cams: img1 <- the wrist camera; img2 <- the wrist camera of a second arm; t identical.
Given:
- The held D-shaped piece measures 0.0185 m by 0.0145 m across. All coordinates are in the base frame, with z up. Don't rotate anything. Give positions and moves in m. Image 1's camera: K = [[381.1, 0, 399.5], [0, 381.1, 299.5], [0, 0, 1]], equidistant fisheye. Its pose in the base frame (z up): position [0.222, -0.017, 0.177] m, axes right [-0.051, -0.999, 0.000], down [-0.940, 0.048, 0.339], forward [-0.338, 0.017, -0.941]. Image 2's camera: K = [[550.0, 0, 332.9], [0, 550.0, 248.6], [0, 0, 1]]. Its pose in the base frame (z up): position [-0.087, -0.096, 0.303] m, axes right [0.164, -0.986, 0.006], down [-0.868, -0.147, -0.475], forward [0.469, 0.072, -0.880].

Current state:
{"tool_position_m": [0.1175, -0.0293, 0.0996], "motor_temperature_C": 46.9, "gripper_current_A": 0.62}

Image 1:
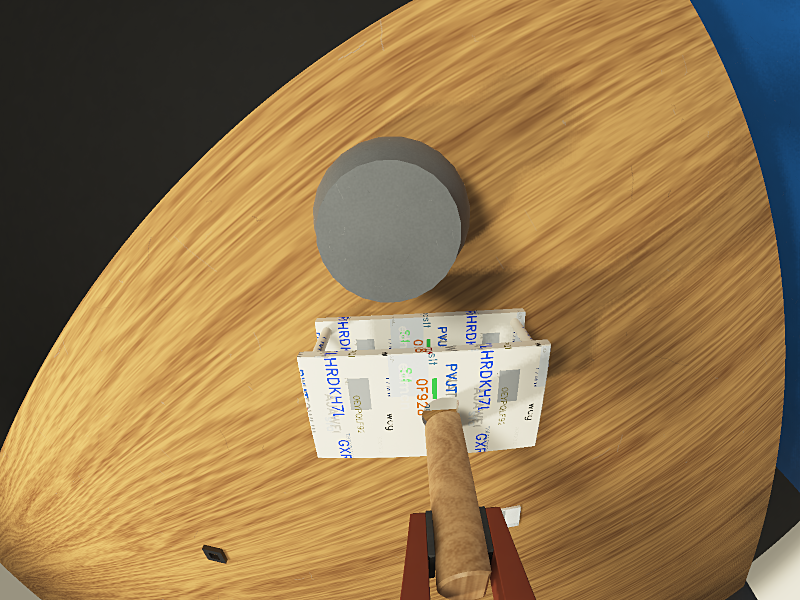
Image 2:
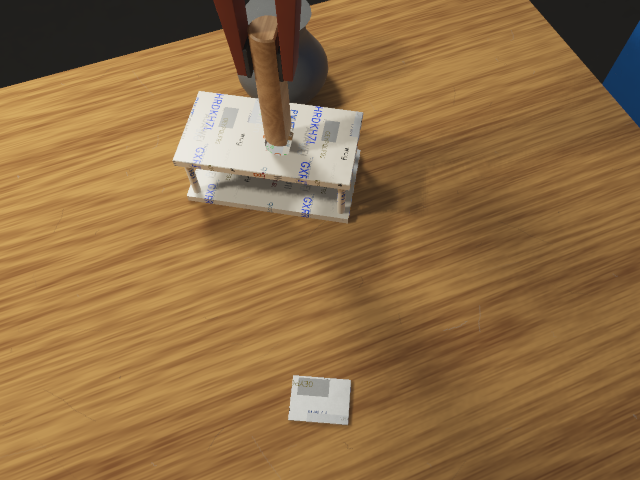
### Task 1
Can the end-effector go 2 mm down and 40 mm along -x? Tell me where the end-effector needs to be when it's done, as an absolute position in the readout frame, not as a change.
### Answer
[0.0775, -0.0293, 0.0976]
